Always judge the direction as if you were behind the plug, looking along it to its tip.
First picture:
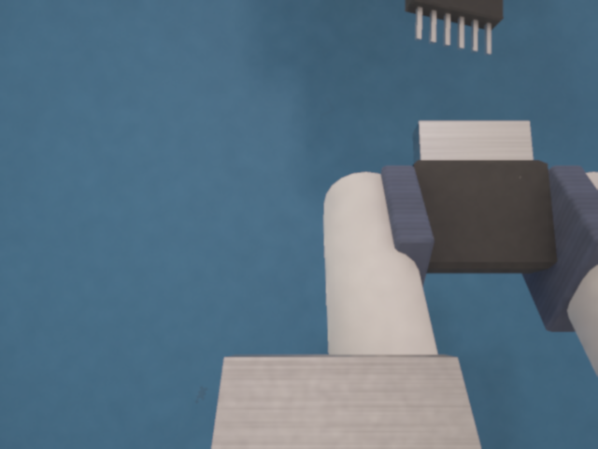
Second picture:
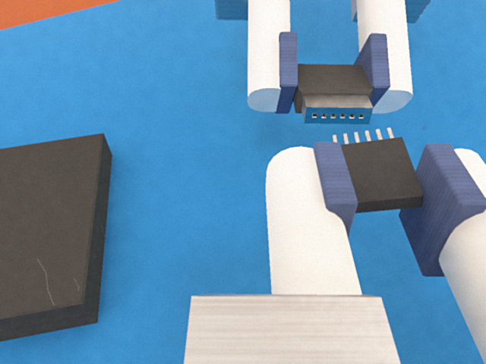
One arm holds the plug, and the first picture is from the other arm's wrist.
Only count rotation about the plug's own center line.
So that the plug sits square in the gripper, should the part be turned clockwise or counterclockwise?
Clockwise
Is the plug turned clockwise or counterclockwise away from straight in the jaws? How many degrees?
Counterclockwise, 13°
